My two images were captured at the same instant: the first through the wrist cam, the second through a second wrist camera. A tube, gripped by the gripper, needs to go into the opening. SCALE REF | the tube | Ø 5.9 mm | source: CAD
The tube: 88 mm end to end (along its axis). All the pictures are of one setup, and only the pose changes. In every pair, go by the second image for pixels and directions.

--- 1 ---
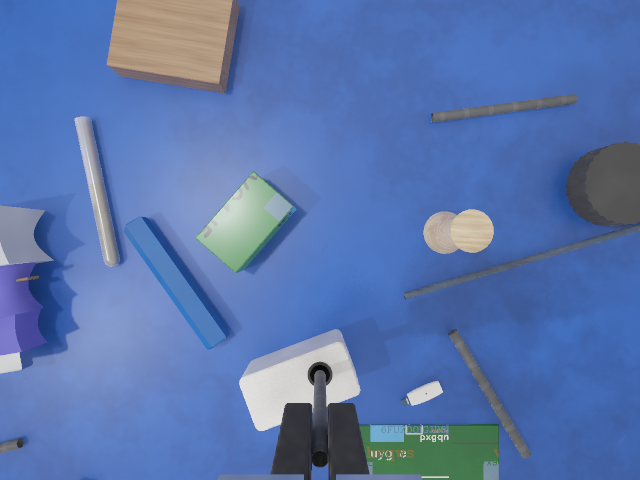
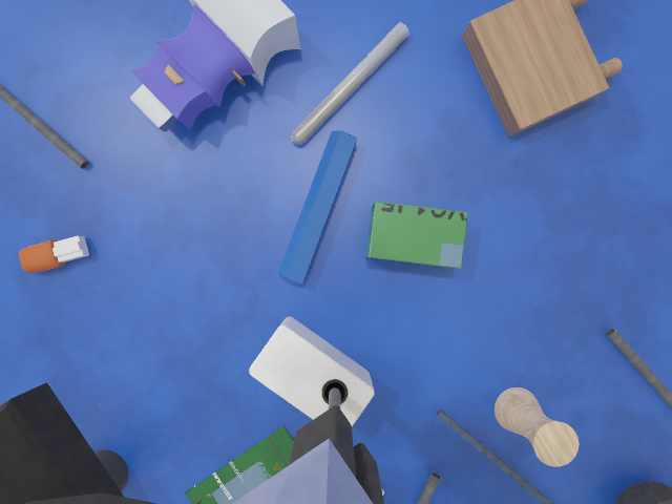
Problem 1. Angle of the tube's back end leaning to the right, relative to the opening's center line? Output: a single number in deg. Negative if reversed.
0
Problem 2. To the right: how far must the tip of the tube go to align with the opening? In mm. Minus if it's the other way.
0.0
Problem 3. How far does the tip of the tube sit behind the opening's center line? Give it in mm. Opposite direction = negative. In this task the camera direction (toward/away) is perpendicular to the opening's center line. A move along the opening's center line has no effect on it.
0.0
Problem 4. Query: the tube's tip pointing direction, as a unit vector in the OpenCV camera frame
[0.00, 0.00, 1.00]
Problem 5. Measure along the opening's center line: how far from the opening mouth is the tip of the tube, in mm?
1.1 mm

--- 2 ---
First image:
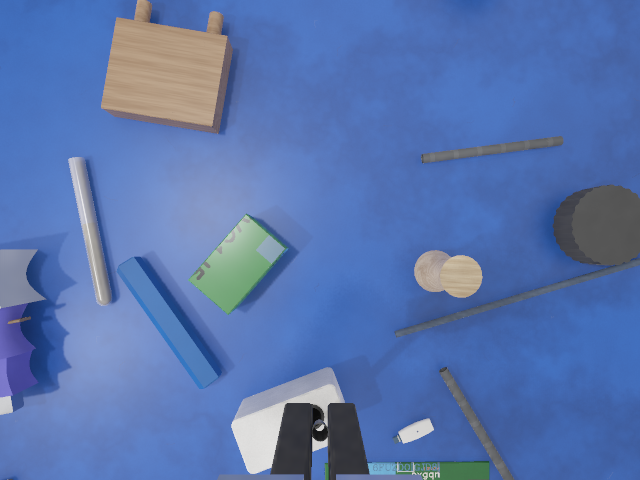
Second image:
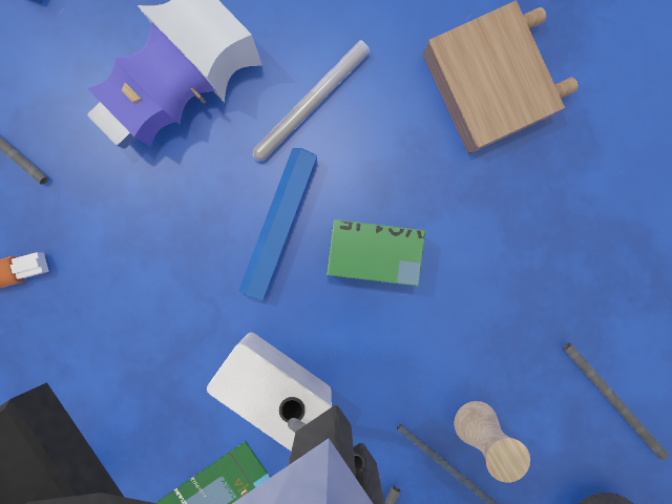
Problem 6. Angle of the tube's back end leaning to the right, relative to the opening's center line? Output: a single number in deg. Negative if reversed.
+14
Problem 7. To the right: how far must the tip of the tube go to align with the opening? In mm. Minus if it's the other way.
-2.1
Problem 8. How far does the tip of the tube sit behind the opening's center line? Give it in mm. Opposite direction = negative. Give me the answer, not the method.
+3.6
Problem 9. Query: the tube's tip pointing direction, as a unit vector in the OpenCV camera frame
[-0.31, 0.21, 0.93]
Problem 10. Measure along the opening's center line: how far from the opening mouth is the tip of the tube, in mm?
7.9 mm

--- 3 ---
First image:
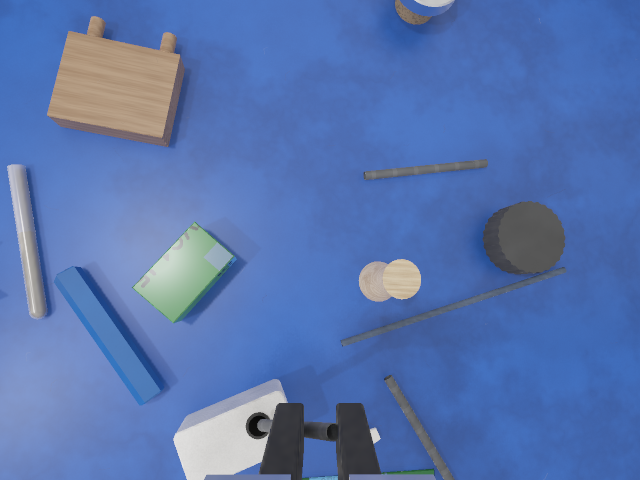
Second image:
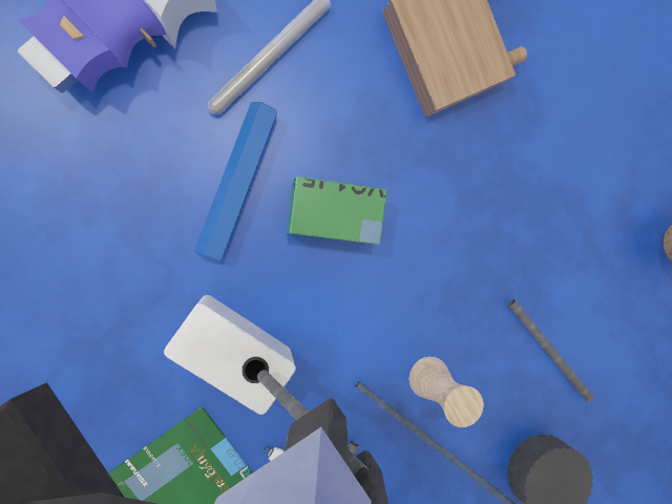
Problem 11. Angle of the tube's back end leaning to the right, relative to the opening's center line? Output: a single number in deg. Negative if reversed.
+20
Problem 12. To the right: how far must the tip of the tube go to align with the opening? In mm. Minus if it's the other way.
-3.6
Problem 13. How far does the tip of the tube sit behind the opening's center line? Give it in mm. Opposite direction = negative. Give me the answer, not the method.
+0.3
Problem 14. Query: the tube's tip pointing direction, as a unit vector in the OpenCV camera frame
[-0.50, -0.13, 0.86]
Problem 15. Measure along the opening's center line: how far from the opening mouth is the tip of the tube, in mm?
9.0 mm

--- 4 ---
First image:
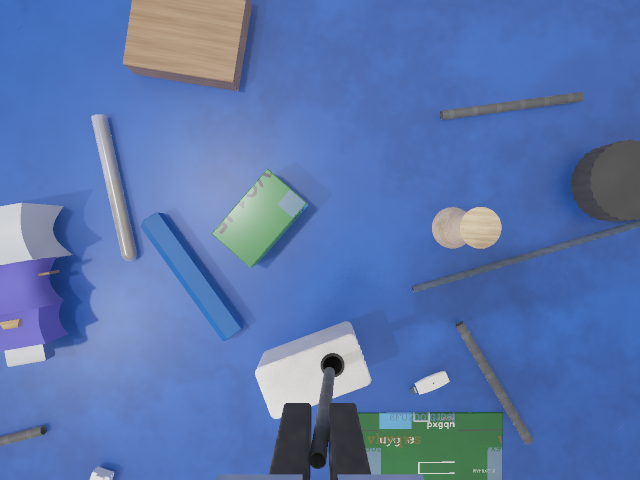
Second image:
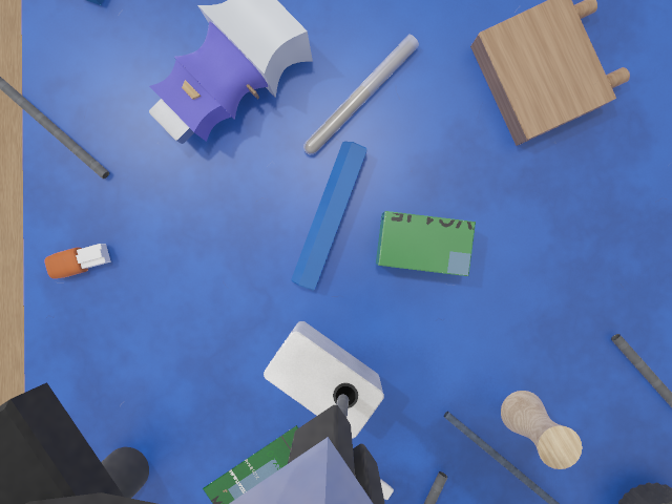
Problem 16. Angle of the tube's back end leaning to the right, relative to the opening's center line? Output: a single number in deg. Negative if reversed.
-2
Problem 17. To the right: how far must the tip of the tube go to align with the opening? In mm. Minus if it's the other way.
+1.3
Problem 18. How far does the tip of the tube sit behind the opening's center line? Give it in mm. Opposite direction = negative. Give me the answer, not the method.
-1.6
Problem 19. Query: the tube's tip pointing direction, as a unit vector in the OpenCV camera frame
[0.06, 0.04, 1.00]
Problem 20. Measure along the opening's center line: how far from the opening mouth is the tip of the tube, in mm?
11.0 mm

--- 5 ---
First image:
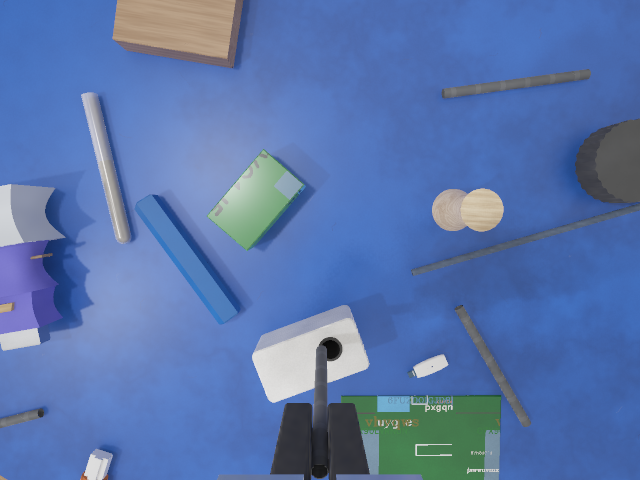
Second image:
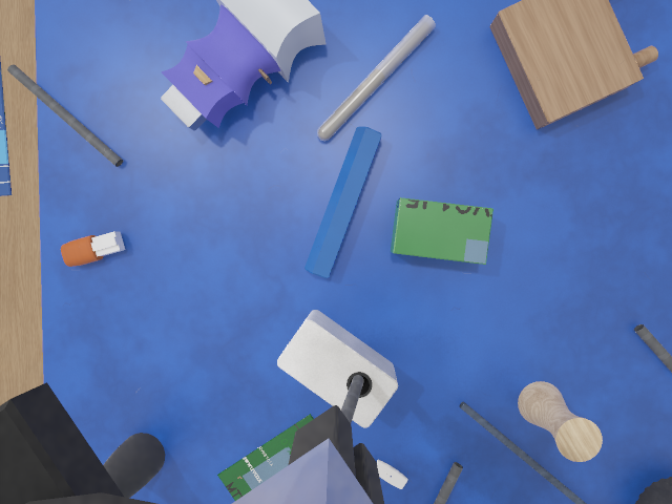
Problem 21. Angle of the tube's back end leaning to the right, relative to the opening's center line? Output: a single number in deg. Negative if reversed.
-7
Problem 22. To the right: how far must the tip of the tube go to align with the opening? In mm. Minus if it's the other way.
+0.7
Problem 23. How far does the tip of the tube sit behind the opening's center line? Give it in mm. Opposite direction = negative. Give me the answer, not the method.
-5.6
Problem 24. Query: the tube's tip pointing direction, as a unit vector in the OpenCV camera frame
[0.18, -0.11, 0.98]
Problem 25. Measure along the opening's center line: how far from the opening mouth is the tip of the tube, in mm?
9.5 mm
